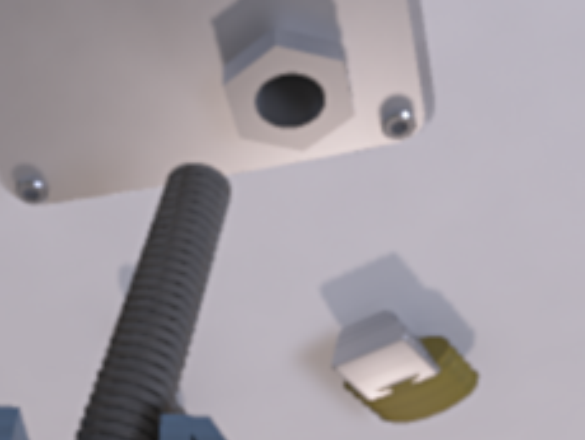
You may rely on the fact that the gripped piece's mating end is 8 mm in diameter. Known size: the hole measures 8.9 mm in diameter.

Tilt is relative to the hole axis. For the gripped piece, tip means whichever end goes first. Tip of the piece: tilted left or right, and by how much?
Right by 11°
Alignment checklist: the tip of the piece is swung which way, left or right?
right
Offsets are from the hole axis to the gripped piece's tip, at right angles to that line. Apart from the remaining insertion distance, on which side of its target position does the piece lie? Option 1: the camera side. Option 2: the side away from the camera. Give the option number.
2
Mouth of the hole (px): [290, 101]
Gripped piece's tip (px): [199, 185]
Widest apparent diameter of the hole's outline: 72 px
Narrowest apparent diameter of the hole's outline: 55 px
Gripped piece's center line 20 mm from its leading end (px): [158, 317]
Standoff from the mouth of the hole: 1.09 cm
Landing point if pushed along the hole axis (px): [201, 125]
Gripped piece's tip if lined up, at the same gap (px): [295, 160]
